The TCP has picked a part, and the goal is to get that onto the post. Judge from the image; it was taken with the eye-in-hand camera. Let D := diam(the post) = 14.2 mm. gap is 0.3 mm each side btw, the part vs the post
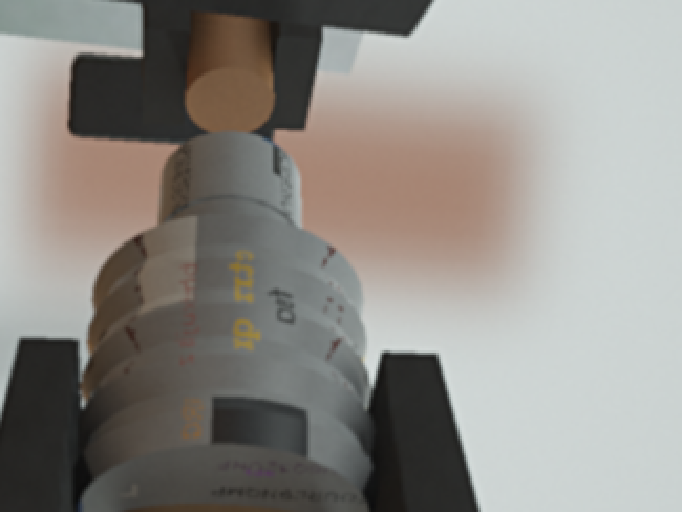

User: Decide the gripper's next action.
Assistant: It's lined up and straight, so push it straight on.

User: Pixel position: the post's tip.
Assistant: [229, 102]

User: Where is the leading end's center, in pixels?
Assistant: [230, 181]

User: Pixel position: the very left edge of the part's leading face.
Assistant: [160, 181]

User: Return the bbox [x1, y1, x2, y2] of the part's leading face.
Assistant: [161, 130, 299, 229]

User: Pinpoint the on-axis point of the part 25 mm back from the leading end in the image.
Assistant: [227, 310]

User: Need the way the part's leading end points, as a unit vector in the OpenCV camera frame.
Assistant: [0.01, -0.74, 0.67]

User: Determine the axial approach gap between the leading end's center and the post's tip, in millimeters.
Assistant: 19

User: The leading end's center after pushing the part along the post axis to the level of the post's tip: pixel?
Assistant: [229, 102]

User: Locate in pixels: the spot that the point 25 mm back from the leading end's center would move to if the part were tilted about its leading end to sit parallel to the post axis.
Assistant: [231, 309]
